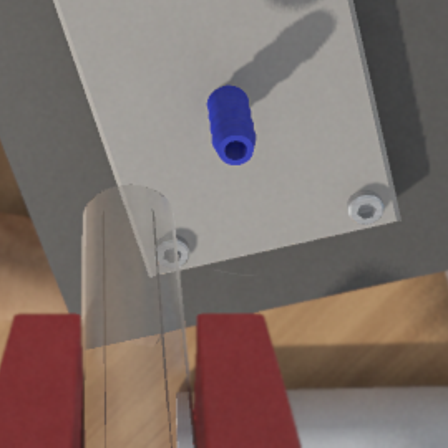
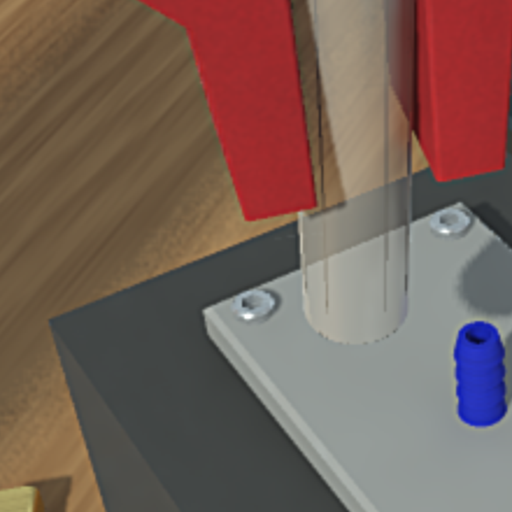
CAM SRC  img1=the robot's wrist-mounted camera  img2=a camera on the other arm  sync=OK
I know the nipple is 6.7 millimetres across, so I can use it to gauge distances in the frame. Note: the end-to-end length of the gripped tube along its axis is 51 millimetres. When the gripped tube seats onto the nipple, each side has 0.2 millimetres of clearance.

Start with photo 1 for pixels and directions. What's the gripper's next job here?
Tilt the gripped tube's tail end 9° nearer to the camera, pivoting on its leading end. Shift the gripped tube 15.8 mm to the right and 1.7 mm nearer to the camera. Then guide it straight on.
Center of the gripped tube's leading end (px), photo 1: (128, 216)
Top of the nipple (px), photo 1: (235, 150)
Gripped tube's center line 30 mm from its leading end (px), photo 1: (137, 417)
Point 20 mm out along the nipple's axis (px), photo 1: (250, 237)
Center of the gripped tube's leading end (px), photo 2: (356, 306)
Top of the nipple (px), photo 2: (478, 335)
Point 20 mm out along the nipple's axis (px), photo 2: (471, 211)
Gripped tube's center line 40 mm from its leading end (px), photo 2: (351, 42)
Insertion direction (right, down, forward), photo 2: [0.00, 0.74, 0.67]
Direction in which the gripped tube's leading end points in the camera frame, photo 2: [-0.09, 0.65, 0.76]
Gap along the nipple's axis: 11.9 mm
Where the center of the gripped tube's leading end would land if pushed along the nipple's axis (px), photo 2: (365, 377)
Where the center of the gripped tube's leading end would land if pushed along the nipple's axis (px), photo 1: (129, 167)
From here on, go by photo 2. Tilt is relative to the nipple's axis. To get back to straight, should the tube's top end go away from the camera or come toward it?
Away
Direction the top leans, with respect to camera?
Toward the camera.
